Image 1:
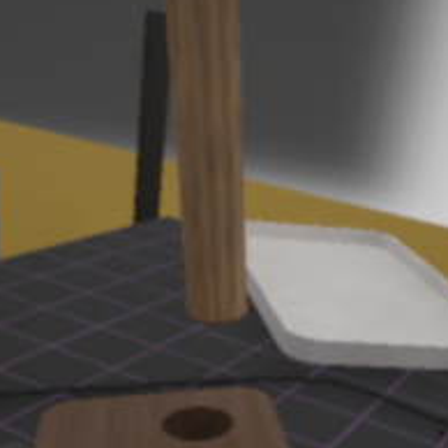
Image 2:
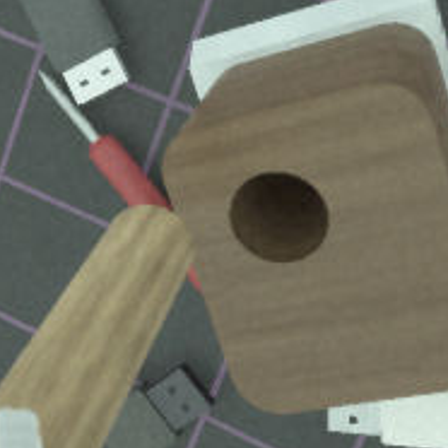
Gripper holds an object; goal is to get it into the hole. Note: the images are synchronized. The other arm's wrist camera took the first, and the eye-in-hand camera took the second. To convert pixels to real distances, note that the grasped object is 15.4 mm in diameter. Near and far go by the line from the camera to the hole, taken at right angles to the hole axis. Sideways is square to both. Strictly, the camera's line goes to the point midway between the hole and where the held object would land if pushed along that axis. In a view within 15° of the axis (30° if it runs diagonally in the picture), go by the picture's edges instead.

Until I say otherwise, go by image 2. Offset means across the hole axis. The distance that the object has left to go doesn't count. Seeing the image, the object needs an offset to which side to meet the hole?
The right
